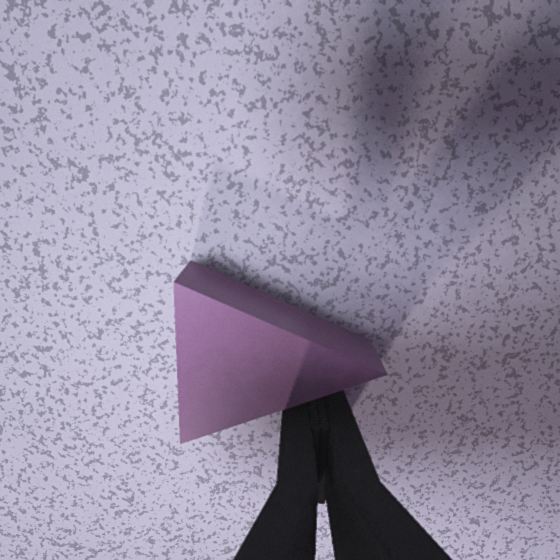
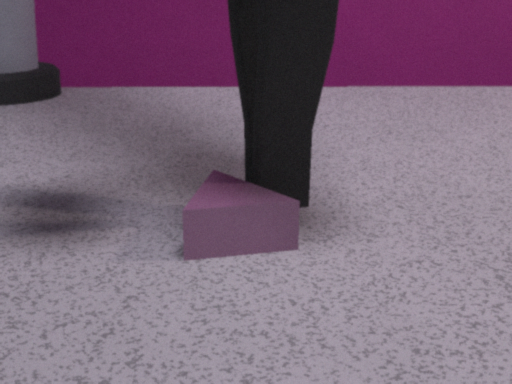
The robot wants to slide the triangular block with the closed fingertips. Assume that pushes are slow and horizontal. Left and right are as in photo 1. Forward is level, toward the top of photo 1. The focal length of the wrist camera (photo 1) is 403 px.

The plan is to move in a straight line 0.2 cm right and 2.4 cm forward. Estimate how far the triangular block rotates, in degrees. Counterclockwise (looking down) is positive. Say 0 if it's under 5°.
44

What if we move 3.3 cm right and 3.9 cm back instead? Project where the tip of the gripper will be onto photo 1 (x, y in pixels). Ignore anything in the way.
(420, 535)

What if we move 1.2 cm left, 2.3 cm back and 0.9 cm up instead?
(265, 522)
